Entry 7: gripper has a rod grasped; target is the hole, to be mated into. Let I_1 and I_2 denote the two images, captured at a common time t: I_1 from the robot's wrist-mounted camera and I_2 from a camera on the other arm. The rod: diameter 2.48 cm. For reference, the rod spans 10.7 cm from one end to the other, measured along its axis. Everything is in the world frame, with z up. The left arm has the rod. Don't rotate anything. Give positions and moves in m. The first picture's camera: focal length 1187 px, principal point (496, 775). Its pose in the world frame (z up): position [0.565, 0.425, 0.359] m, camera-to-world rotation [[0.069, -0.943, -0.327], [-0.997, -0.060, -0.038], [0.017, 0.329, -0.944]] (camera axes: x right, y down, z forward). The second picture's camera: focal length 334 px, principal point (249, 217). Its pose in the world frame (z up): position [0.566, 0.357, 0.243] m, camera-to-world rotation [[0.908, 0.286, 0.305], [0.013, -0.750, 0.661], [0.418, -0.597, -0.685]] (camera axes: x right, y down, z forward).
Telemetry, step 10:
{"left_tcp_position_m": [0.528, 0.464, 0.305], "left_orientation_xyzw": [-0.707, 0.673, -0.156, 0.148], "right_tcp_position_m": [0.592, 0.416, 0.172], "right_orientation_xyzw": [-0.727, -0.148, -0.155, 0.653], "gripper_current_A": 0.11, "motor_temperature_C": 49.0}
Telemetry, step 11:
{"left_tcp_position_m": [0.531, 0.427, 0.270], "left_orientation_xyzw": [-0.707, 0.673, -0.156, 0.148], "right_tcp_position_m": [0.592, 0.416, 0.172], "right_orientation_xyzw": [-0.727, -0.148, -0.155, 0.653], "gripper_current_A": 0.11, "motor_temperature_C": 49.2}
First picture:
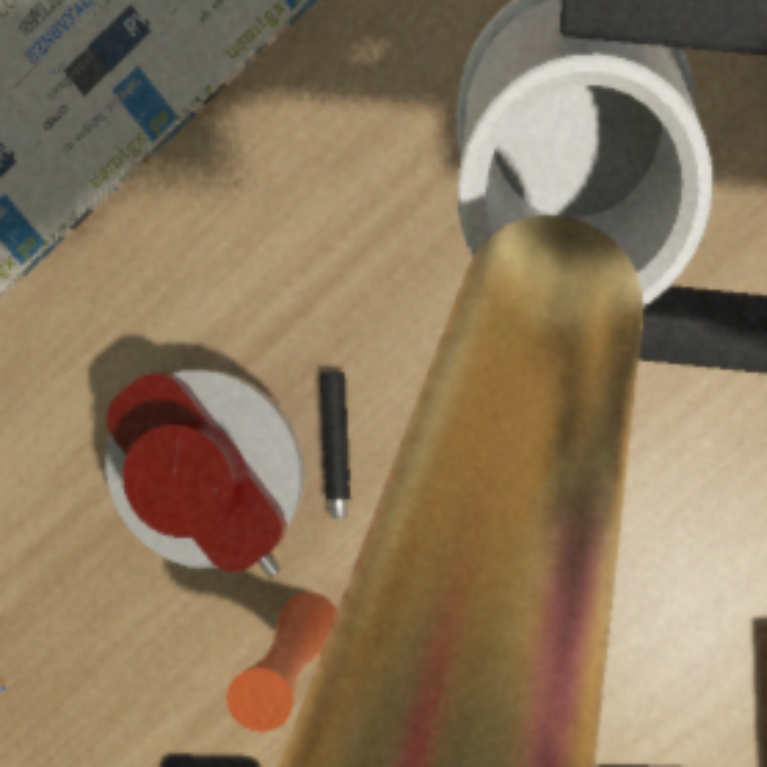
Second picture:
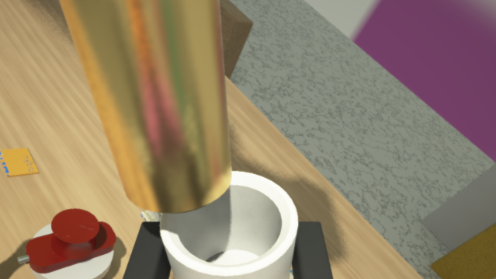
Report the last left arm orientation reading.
[-0.707, 0.673, -0.156, 0.148]
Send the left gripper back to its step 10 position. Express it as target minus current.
[-0.003, 0.037, 0.035]
